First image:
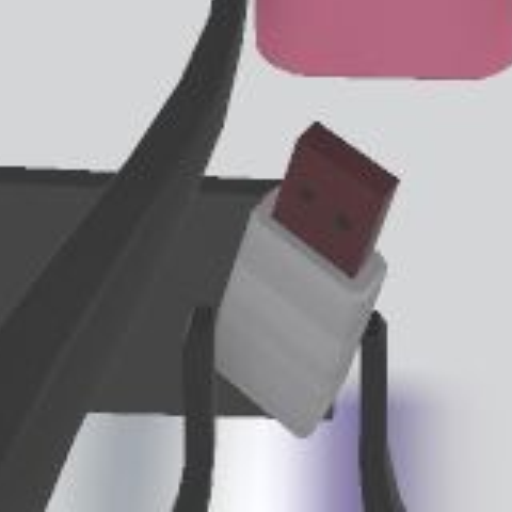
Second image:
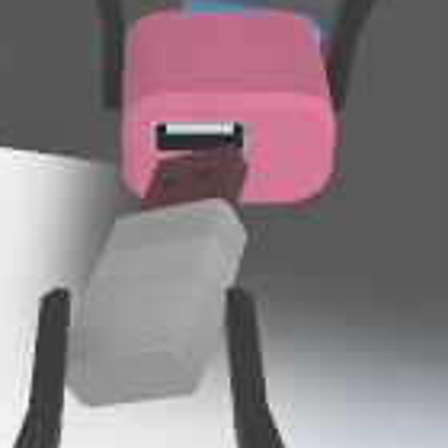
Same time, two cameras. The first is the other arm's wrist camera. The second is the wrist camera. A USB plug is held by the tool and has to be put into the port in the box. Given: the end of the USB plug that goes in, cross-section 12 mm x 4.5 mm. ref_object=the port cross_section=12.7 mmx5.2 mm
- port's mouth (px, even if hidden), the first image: (351, 46)
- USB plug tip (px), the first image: (348, 158)
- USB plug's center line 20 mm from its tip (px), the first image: (302, 288)
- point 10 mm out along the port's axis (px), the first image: (351, 119)
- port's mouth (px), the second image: (199, 137)
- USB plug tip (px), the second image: (203, 163)
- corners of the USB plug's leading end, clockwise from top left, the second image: (157, 159), (236, 141), (250, 167), (172, 184)
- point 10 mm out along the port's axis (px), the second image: (203, 185)
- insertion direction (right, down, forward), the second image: [-0.03, -0.49, 0.87]
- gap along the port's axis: 11.2 mm
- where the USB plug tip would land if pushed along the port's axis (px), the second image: (200, 110)
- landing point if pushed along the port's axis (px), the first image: (348, 75)

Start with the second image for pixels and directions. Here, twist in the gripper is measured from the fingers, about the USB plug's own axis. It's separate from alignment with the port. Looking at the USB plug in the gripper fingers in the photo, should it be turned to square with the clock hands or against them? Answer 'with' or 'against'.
with

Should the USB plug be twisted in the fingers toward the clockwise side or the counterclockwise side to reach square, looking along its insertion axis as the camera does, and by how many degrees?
the clockwise side, 28 degrees

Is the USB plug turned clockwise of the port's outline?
No.

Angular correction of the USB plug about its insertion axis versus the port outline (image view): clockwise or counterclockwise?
clockwise

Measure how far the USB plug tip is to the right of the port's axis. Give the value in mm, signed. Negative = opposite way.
0.3

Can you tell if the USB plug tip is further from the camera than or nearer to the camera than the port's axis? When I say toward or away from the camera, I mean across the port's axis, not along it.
nearer

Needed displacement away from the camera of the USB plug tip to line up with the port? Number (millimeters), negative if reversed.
4.9

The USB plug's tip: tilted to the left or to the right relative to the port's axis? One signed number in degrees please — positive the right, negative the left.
16

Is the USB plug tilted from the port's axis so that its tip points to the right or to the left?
right
